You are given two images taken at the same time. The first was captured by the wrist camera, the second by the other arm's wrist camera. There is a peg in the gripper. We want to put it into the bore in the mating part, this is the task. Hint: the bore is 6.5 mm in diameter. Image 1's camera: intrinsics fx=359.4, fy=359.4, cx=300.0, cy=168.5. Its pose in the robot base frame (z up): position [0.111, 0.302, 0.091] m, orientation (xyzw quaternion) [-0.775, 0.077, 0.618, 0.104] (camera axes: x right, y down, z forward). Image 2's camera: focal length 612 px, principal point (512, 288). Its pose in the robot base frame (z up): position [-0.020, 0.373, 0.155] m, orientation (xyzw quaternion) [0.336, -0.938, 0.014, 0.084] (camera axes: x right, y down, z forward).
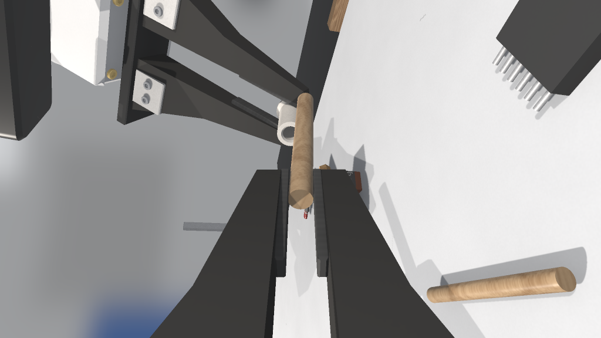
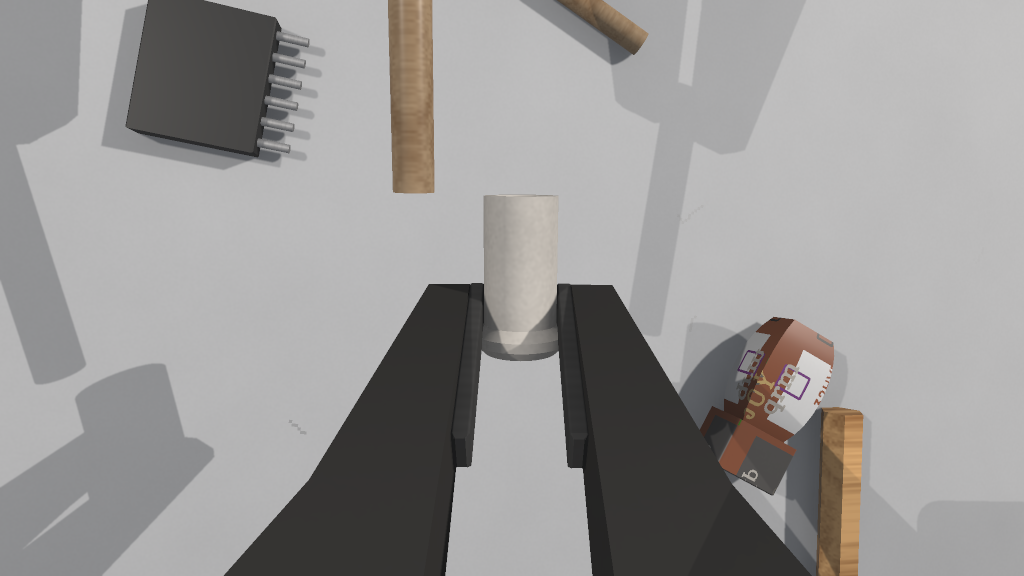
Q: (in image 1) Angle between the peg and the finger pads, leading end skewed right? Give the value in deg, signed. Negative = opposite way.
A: 2
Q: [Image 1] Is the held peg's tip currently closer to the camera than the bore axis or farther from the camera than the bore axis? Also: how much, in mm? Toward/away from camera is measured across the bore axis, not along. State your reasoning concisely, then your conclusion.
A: Image 1: leading end at (305, 100), bore at (290, 134)
Image 2: leading end at (413, 192), bore at (520, 195)
Let g be the gap along the axis, d the offset away from image 1's camera, and s the offset to the right in image 1
s ≈ 5.6 mm
In image 1 it looks -13.3 mm out along the axis: 0.47 g + 0.88 d - 0.03 s = -13.3
In image 2 it looks 0.4 mm out along the axis: 1.0 g + 0.01 d + 0.03 s = 0.4
Solving: g = 0.4 mm, d = -15.1 mm
Final answer: closer, 15.1 mm
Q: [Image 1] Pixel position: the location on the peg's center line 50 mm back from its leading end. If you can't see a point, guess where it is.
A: (301, 173)
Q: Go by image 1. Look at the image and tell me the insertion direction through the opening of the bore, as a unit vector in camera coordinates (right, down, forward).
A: [0.00, -0.55, 0.83]
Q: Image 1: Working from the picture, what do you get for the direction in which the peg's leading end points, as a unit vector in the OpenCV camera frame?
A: [0.03, -0.55, 0.83]
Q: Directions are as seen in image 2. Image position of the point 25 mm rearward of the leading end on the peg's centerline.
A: (410, 14)
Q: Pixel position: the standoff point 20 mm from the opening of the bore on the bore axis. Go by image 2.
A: (521, 55)
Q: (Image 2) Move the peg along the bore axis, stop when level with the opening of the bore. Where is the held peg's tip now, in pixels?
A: (413, 195)
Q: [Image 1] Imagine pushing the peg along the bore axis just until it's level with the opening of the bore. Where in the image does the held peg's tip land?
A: (305, 100)
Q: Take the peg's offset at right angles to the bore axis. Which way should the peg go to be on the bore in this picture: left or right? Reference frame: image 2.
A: right
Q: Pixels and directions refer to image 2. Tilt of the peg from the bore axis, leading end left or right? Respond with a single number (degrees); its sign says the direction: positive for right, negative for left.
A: 0
